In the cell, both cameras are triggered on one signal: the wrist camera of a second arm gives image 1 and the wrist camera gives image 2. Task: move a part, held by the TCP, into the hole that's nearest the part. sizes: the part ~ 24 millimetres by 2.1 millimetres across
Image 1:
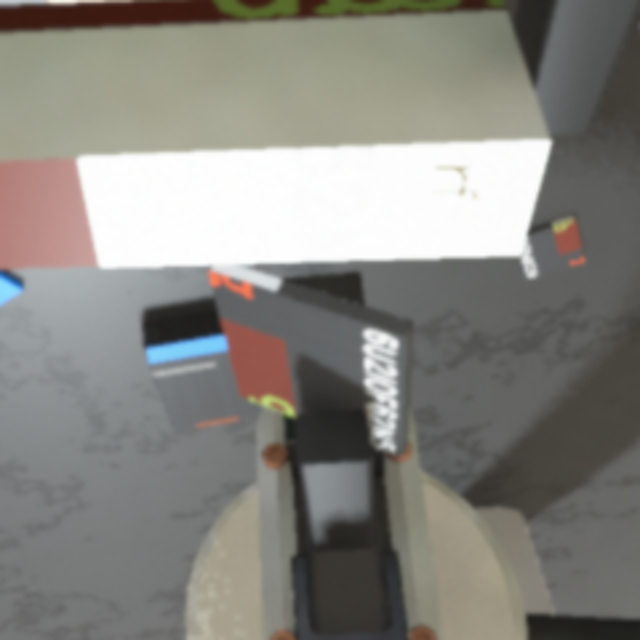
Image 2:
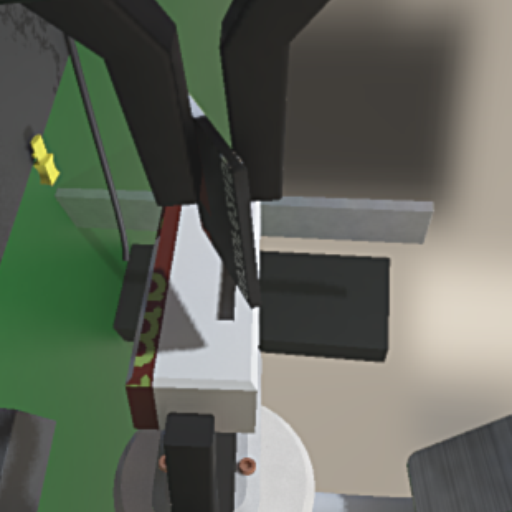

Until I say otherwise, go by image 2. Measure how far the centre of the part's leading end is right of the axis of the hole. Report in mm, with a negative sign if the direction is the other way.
0
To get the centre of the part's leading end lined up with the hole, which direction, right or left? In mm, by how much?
0 mm
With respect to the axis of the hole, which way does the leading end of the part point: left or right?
Right
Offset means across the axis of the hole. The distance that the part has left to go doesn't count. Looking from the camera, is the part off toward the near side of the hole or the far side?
Near side
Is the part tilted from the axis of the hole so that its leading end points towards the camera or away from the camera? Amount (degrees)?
Away, 5°
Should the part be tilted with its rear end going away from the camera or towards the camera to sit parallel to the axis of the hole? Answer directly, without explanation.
Away
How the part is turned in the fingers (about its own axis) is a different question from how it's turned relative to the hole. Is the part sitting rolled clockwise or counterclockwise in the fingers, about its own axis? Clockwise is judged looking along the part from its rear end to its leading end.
Counterclockwise
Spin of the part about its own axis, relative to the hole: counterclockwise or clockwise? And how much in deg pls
Counterclockwise, 26°
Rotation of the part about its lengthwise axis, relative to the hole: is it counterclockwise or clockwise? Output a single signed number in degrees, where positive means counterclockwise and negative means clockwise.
26
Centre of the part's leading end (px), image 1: [306, 294]
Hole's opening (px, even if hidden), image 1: [225, 221]
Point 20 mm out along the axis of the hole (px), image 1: [232, 335]
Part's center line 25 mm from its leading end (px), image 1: [318, 397]
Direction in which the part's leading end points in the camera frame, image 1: [-0.16, -0.59, -0.79]
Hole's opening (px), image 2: [227, 275]
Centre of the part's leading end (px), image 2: [229, 264]
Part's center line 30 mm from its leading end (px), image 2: [209, 137]
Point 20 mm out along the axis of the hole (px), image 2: [227, 202]
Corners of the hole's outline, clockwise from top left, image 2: [222, 236], [238, 237], [234, 320], [215, 320]
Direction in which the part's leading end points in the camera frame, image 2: [0.10, 0.66, 0.74]
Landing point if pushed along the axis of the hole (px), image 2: [229, 305]
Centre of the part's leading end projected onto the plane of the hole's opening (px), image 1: [309, 224]
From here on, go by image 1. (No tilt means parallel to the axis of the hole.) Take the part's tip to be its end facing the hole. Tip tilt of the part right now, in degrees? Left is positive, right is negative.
+5°
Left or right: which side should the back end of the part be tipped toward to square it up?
Left
